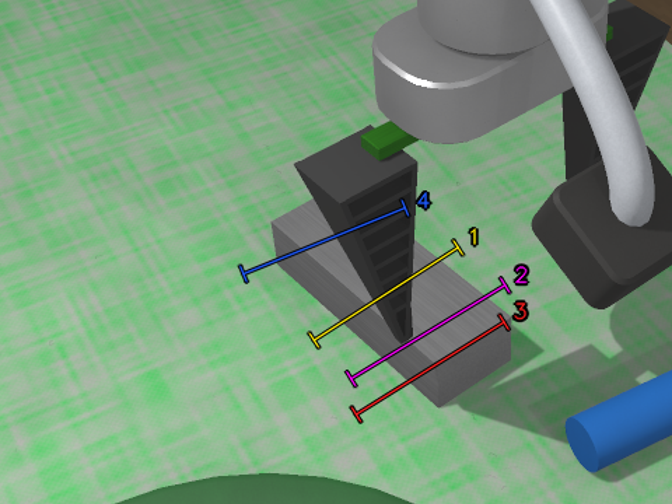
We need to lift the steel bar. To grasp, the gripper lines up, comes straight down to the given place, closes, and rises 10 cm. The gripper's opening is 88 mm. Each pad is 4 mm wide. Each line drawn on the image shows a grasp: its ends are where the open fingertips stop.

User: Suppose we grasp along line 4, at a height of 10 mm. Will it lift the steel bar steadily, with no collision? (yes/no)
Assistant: no
